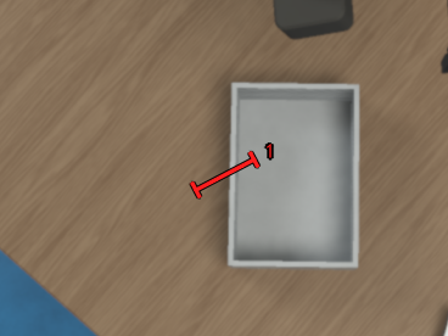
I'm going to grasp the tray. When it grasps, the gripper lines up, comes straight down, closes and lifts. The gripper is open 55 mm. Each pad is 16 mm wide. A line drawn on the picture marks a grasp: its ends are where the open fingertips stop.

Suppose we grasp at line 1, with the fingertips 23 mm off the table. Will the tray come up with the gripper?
Yes.
